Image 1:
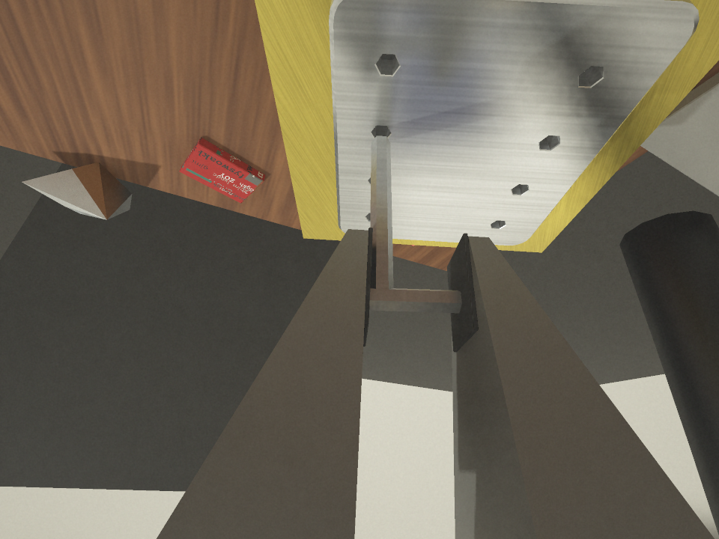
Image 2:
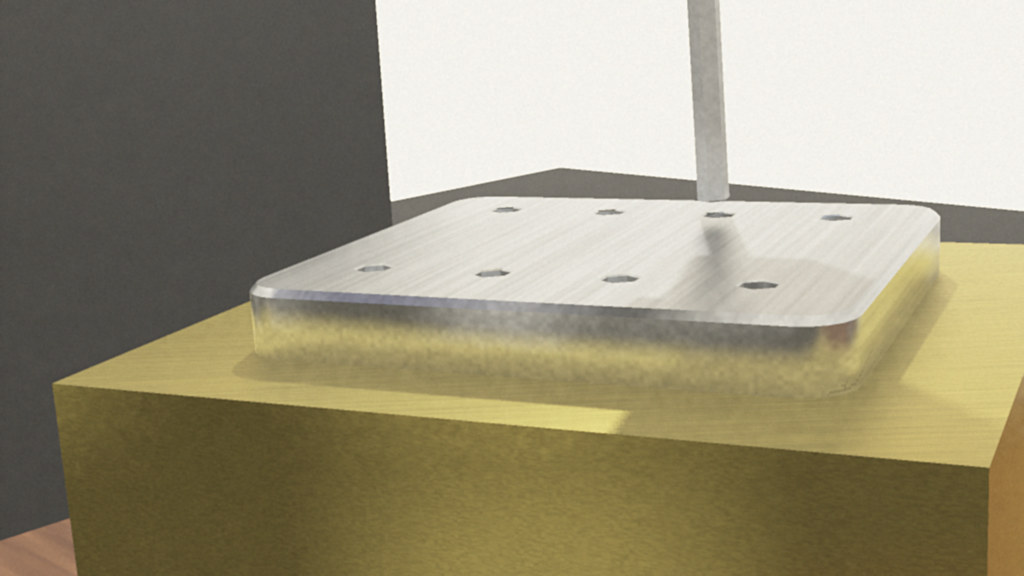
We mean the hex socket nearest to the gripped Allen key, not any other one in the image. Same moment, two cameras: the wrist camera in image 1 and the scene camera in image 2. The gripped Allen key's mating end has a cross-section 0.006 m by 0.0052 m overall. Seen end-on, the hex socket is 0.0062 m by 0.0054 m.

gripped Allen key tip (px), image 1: [380, 141]
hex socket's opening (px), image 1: [381, 133]
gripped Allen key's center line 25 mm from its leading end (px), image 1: [381, 205]
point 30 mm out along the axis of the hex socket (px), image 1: [378, 208]
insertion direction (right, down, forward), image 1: [0.05, -0.87, 0.48]
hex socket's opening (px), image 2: [718, 214]
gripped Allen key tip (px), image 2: [713, 199]
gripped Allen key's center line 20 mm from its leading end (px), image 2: [708, 91]
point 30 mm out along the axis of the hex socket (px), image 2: [714, 51]
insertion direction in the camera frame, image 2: [0.06, 0.97, 0.22]
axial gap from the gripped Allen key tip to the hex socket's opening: 3 mm
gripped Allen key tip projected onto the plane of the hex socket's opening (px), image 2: [714, 214]
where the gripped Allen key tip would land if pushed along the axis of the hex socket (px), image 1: [381, 135]
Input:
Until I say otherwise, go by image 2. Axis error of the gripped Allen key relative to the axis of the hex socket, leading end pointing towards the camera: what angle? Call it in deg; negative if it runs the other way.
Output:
-1
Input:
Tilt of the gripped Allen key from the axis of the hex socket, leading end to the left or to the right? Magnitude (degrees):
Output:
2° right
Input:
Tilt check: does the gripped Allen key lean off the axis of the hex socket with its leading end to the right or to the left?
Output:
right
